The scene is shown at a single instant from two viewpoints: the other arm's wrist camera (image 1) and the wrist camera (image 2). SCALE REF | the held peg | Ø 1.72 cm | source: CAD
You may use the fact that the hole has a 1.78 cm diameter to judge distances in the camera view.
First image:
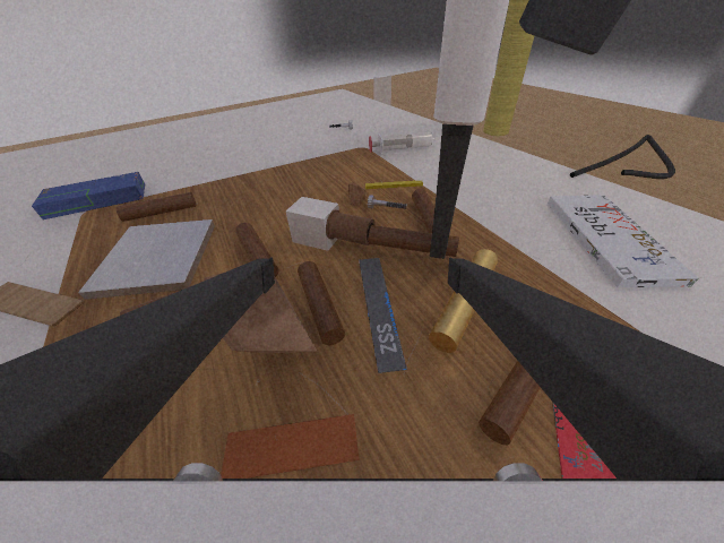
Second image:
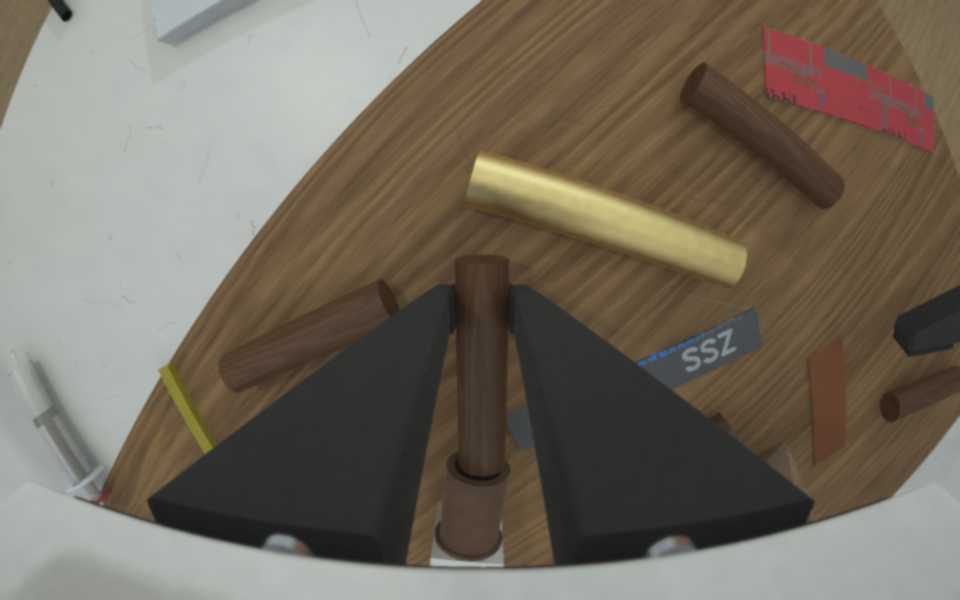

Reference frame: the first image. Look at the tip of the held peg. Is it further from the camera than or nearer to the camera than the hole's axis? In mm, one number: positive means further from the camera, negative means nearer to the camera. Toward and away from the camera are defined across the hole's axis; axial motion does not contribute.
-0.3

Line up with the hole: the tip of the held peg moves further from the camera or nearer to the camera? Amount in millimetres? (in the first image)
further, 0.3 mm

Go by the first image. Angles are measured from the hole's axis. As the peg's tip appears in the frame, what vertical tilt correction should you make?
Tip tilted up

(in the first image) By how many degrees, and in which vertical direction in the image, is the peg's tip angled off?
4° down

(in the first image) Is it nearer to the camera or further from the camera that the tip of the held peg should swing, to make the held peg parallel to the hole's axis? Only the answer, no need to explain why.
further
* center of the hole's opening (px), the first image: [370, 232]
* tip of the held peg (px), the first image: [370, 234]
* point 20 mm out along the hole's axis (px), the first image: [391, 237]
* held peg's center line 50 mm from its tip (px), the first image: [426, 242]
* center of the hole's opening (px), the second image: [478, 466]
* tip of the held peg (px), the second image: [482, 462]
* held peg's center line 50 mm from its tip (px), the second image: [481, 338]
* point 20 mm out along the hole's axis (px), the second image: [484, 421]
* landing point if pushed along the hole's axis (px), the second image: [481, 464]
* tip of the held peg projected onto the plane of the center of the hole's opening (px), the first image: [369, 234]

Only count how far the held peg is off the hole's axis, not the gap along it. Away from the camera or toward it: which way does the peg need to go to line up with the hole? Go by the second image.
toward

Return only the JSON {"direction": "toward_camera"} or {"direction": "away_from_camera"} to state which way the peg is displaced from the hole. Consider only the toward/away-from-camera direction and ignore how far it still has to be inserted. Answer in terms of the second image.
{"direction": "away_from_camera"}
